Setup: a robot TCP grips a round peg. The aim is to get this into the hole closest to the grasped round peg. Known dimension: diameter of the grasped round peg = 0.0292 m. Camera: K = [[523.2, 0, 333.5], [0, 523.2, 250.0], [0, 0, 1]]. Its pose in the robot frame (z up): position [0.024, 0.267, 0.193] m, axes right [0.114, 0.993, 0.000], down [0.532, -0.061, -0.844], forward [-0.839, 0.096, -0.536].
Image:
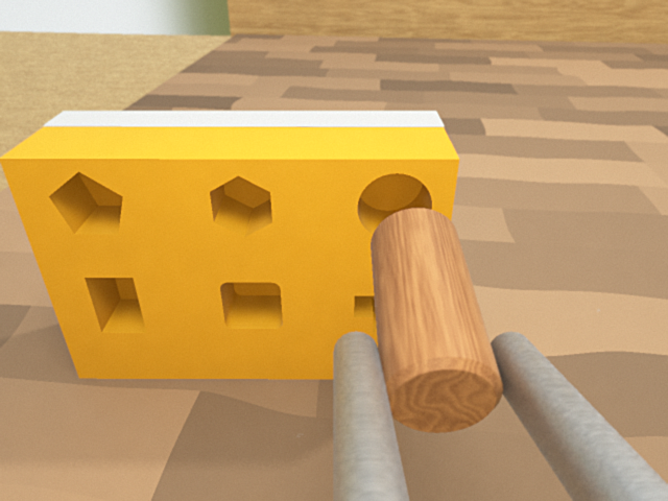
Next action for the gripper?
Tilt the round peg's rear end 5.5 deg to the near side, pivoting on its tip. Move the round peg 4.1 mm left and 4.3 mm to the far side. Then slide it straight in.

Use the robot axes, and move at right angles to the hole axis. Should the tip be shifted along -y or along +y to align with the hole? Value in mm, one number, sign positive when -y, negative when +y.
+2.9

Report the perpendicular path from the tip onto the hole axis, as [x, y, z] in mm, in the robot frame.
[-0.3, -2.9, -5.2]

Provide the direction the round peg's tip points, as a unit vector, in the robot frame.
[-0.99, 0.12, 0.10]
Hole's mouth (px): (394, 207)
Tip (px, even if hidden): (413, 240)
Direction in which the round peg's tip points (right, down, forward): [0.01, -0.62, 0.79]
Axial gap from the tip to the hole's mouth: 33.6 mm
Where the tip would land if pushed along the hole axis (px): (402, 196)
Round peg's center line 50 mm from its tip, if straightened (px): (437, 342)
